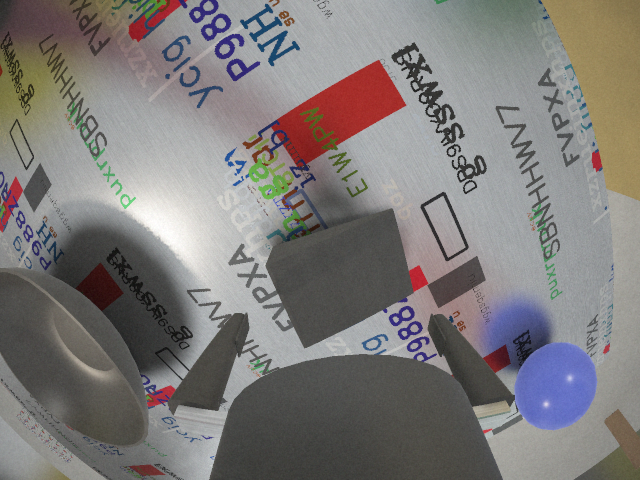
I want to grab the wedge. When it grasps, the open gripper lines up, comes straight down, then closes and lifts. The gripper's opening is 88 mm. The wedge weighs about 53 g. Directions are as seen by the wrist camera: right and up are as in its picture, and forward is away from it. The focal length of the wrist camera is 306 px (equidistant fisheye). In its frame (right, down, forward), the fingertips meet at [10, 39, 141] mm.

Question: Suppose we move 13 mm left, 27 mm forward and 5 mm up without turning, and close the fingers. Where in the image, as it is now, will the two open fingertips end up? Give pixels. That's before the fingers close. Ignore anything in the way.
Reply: [236, 299] and [390, 302]

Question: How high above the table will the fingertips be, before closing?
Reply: 17 mm

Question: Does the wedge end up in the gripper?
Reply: No

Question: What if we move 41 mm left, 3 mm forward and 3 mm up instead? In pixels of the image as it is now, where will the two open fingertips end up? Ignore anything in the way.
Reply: [174, 308] and [346, 316]

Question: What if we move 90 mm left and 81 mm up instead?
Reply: [103, 166] and [245, 155]
